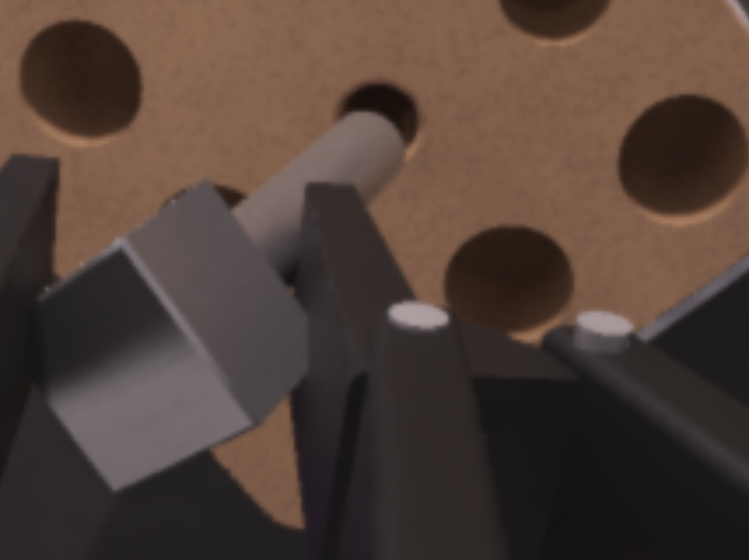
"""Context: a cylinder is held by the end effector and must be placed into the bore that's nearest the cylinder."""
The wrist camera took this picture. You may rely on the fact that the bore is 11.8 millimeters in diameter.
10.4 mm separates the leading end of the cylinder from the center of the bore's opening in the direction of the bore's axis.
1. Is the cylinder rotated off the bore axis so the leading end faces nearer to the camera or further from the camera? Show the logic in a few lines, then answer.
Leading end at (367, 150)
50 mm back along its center line: (194, 308)
If it were straight, that would be at (322, 303)
The difference has a component of 50.0 px further from the camera
At about 8.74 px/mm, that's 50.0 / 8.74 = 5.7 mm
Its rear end leans asin(5.7 / 50) = 7° that way, so its leading end points nearer to the camera
Final answer: nearer
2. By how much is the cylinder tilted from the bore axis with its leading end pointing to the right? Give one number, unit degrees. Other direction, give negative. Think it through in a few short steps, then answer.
Leading end at (367, 150)
50 mm back along its center line: (194, 308)
If it were straight, that would be at (322, 303)
The difference has a component of 122.3 px to the left
At about 9.84 px/mm, that's 122.3 / 9.84 = 12.4 mm
Its rear end leans asin(12.4 / 50) = 14° that way, so its leading end points to the right
Final answer: 14
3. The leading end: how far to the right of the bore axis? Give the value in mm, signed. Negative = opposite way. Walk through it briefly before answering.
Leading end at (367, 150), bore at (378, 124)
Gap along the axis ≈ 10.4 mm
Pushed straight in, it lands at (373, 128)
Its miss has a component of 3.9 px to the left
Scale that way ≈ 6.8 px/mm
Offset = 3.9 / 6.8 = 0.6 mm
Final answer: -0.6
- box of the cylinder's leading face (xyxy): [330, 111, 405, 187]
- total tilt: 16°
